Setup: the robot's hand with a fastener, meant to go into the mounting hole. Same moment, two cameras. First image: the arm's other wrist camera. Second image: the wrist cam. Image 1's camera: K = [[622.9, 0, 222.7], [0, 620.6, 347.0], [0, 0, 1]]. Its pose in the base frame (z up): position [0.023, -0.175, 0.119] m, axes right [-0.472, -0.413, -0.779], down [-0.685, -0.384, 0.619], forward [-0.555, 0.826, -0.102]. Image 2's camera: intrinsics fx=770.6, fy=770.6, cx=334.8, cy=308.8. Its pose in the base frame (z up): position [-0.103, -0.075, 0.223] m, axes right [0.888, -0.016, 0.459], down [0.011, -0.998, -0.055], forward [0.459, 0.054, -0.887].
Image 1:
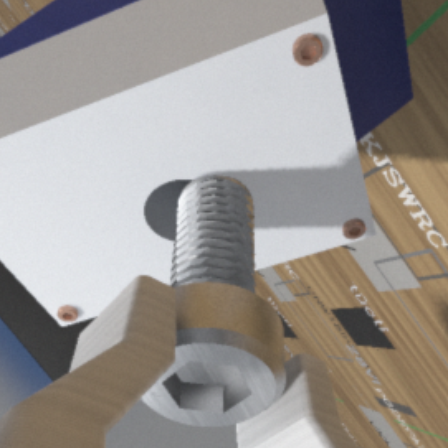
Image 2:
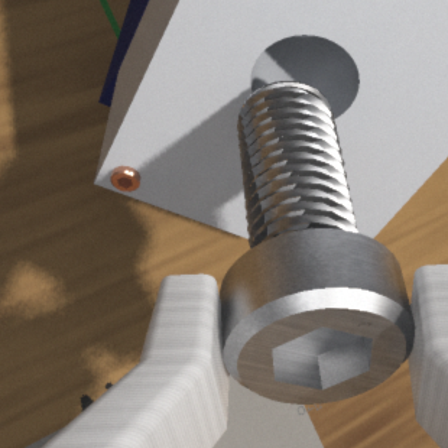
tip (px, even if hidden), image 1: (216, 204)
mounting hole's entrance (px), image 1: (184, 212)
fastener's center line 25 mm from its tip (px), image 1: (213, 269)
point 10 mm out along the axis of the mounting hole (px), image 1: (185, 238)
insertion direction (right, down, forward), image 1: [-0.06, -0.80, 0.60]
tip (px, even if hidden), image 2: (285, 118)
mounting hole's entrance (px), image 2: (305, 83)
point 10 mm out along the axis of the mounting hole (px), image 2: (305, 115)
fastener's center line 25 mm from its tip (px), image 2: (298, 204)
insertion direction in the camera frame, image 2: [-0.04, -0.79, 0.61]
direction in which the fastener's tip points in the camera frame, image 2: [-0.14, -0.79, 0.60]
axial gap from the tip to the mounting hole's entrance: 1.1 mm
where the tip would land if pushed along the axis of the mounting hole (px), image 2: (285, 115)
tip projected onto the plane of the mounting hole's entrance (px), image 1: (215, 201)
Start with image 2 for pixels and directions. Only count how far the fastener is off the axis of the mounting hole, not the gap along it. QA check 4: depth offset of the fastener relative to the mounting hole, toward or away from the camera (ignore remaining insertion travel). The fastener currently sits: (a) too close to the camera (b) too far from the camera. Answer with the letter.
b
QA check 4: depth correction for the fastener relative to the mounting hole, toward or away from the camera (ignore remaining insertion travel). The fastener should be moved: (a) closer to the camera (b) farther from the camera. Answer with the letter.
a
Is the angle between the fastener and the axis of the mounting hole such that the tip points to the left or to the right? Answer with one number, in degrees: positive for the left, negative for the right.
5.8
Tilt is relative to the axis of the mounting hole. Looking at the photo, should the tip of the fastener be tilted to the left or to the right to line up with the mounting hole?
To the right.
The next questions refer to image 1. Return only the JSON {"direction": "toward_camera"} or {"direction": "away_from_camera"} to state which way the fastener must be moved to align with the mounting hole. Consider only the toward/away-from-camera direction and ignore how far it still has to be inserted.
{"direction": "away_from_camera"}
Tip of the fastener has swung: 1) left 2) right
2
